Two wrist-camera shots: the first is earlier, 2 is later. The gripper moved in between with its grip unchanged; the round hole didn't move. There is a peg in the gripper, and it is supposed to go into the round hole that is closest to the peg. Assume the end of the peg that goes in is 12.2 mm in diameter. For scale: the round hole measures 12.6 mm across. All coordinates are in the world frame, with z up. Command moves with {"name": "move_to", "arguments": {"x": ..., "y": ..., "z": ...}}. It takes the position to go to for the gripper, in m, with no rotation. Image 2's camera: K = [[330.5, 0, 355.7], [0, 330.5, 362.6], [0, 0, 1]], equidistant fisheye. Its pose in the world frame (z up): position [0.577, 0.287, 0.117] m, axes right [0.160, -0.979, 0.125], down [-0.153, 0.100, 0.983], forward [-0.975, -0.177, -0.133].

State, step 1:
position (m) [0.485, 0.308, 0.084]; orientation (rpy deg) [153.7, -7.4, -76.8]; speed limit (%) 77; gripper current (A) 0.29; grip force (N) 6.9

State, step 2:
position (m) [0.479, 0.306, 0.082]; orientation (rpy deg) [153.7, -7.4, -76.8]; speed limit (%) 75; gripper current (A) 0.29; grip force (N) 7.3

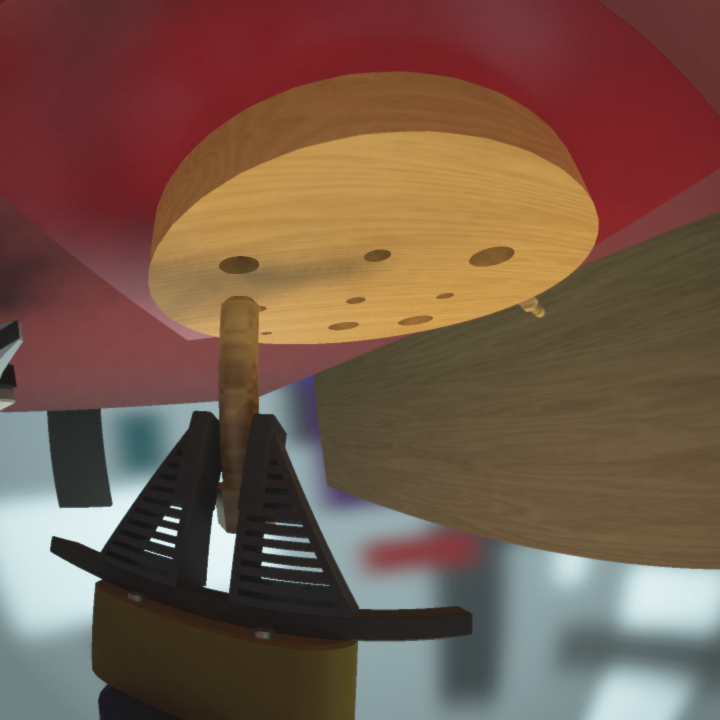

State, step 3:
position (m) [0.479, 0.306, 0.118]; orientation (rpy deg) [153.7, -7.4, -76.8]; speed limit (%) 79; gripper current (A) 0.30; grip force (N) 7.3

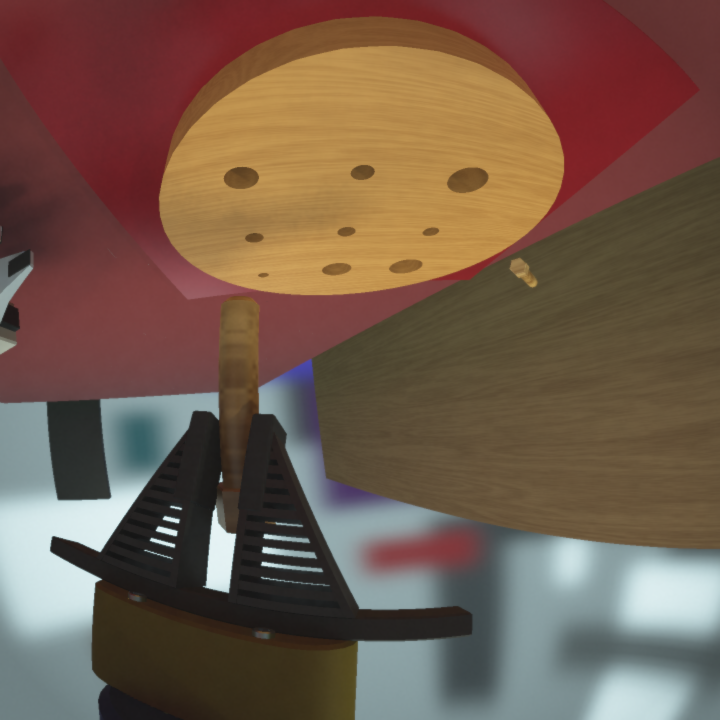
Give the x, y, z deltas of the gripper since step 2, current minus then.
[0.000, 0.000, 0.036]

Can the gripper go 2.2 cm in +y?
{"name": "move_to", "arguments": {"x": 0.479, "y": 0.328, "z": 0.118}}
